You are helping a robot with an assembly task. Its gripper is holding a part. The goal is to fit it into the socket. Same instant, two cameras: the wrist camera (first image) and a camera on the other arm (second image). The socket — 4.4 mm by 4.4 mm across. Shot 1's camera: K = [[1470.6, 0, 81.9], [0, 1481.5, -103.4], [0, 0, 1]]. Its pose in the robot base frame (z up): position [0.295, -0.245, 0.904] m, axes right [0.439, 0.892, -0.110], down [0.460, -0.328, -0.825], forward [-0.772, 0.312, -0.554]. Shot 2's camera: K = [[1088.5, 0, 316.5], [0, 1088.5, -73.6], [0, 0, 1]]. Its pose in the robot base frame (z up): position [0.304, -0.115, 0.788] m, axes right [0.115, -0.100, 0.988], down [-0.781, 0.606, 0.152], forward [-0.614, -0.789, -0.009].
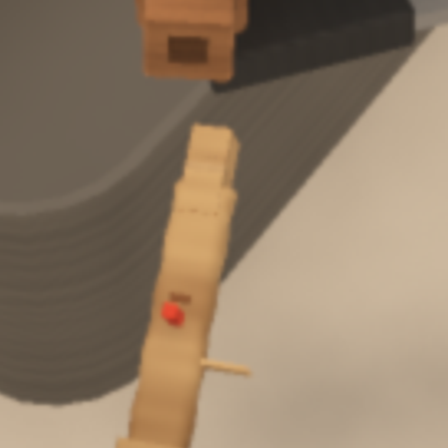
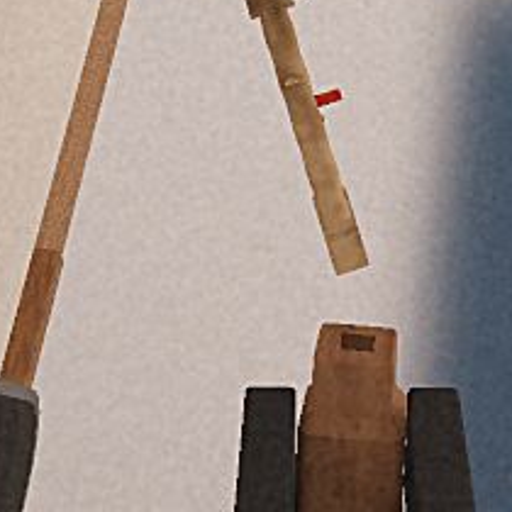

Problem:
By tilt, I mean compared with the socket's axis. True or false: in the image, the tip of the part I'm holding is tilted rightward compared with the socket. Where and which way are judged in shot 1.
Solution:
True
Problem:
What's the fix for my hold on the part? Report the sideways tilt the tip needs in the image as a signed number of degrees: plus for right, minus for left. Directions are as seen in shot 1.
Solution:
-8°
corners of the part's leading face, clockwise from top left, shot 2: (334, 269), (366, 258), (369, 265), (336, 276)
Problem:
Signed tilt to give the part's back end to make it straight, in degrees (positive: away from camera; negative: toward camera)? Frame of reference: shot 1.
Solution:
-21°
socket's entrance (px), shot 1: (188, 51)
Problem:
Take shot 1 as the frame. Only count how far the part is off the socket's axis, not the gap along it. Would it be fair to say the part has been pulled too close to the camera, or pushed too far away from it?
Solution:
pushed
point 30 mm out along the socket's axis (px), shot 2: (366, 100)
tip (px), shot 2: (351, 267)
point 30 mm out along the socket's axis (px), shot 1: (173, 286)
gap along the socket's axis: 11 mm
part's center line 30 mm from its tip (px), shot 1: (160, 432)
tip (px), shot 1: (216, 133)
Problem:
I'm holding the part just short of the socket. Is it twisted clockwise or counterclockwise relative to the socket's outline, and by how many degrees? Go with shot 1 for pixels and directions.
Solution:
Counterclockwise, 11 degrees.
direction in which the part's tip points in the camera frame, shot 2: [0.30, 0.95, -0.09]
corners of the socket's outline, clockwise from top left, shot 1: (168, 36), (208, 38), (207, 65), (167, 63)
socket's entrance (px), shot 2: (356, 341)
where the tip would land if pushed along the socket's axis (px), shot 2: (348, 354)
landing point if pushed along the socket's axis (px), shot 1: (219, 57)
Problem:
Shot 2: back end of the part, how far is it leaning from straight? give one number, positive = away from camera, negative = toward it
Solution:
+10°
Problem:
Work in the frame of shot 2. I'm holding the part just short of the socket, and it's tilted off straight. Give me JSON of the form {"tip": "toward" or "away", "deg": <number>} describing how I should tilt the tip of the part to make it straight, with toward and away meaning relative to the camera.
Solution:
{"tip": "away", "deg": 10}
